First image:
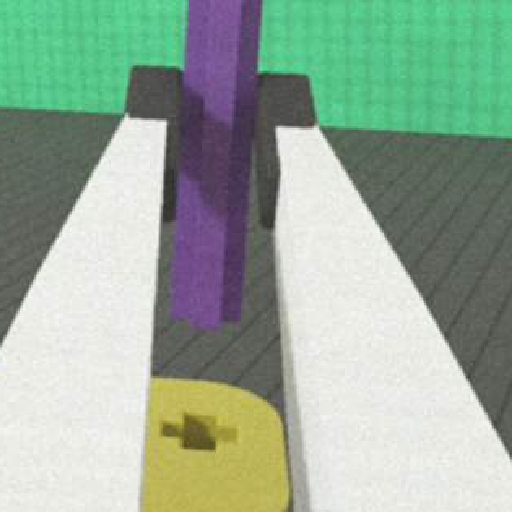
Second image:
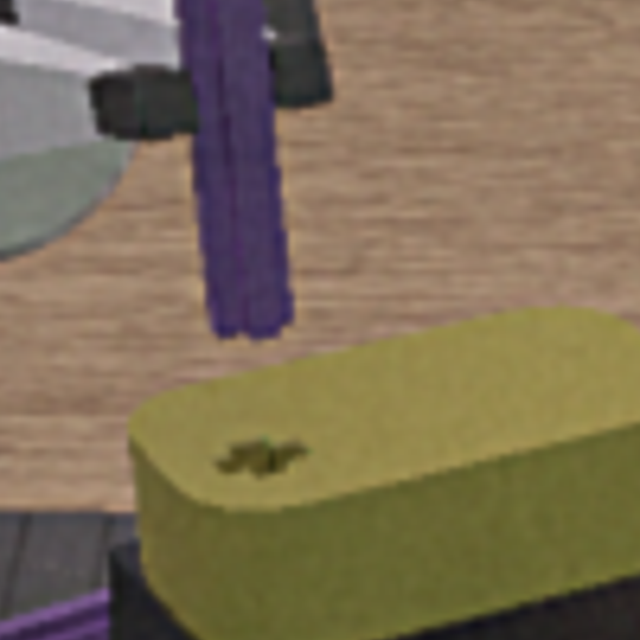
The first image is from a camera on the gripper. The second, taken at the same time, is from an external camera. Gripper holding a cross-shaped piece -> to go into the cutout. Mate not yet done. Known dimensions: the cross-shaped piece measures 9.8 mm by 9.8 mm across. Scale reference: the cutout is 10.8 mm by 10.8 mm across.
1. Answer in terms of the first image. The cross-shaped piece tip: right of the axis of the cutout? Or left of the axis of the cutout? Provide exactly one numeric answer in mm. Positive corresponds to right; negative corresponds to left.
-0.4
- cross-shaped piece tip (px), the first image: [204, 317]
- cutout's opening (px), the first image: [200, 429]
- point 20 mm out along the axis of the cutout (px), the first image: [208, 298]
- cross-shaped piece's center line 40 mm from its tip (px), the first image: [222, 34]
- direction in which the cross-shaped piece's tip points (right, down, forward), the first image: [-0.04, 0.97, 0.23]
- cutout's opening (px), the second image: [261, 456]
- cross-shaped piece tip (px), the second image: [252, 328]
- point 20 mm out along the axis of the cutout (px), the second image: [245, 304]
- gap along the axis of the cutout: 17.0 mm
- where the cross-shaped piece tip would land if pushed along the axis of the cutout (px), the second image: [266, 457]
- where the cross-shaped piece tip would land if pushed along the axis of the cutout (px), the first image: [197, 427]
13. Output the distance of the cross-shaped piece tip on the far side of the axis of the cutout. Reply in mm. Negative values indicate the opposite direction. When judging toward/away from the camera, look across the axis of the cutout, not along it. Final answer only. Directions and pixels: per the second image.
-0.5
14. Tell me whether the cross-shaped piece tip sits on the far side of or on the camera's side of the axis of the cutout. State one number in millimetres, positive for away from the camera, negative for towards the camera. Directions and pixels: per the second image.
-0.5
